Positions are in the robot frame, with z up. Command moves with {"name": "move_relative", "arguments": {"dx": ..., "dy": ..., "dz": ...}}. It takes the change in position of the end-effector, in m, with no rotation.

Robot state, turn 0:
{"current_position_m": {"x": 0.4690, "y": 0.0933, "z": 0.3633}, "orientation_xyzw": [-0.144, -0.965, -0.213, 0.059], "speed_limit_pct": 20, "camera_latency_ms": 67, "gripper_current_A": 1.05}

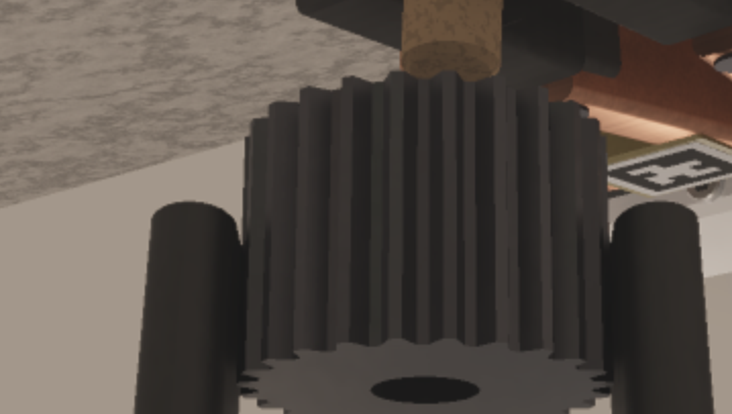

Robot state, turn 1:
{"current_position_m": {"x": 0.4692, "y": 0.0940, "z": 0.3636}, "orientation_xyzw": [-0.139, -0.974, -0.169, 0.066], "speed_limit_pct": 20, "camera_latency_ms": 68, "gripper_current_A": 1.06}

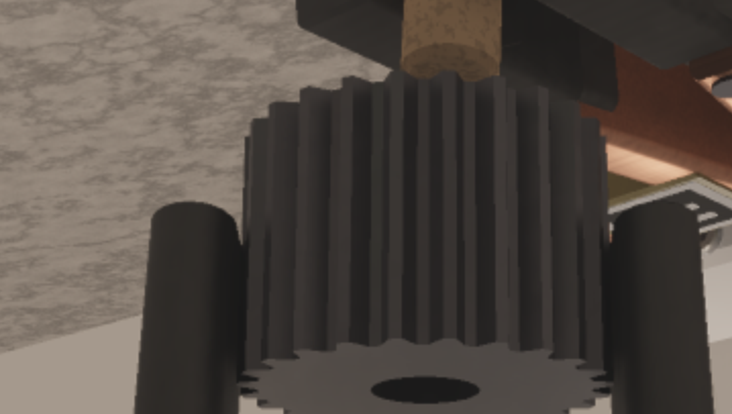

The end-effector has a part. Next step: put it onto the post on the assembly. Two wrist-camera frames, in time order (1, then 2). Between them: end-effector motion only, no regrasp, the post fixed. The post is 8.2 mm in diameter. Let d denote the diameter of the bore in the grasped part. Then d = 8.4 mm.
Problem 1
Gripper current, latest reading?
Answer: 1.06 A
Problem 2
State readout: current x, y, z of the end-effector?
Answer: {"x": 0.4692, "y": 0.0940, "z": 0.3636}
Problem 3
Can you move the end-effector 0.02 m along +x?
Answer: {"name": "move_relative", "arguments": {"dx": 0.0200, "dy": 0.0000, "dz": 0.0000}}
